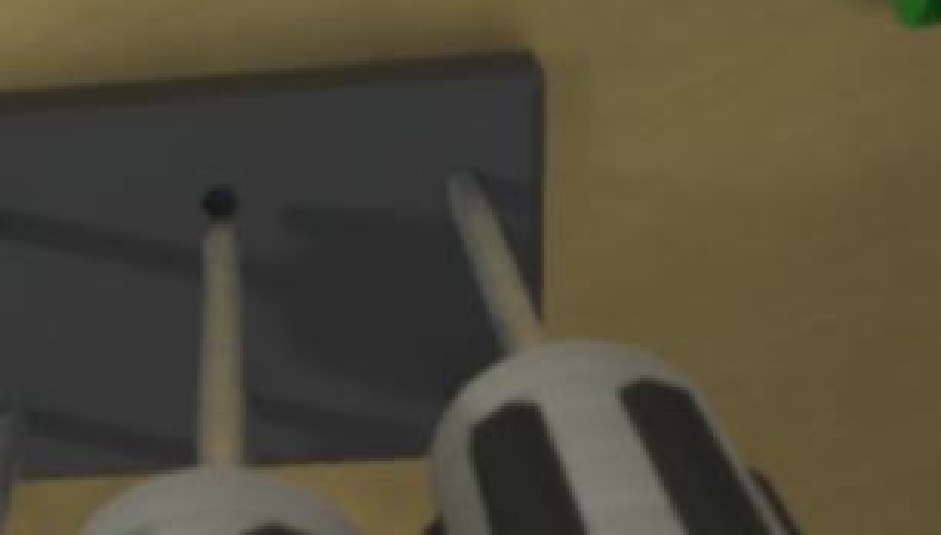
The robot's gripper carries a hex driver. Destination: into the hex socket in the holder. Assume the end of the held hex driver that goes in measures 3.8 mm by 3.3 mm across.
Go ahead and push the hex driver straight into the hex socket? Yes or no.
No. Turn the hex driver 5 degrees anticlockwise, as seen from its rear end. Then push it straight in.
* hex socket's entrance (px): (220, 203)
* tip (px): (221, 240)
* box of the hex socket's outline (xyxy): [202, 187, 239, 220]
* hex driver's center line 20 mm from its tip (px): (221, 326)
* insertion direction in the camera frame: [0.04, -0.41, 0.91]
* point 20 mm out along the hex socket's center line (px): (218, 281)
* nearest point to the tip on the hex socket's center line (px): (219, 241)
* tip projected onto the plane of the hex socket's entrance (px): (223, 203)
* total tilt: 1 degree
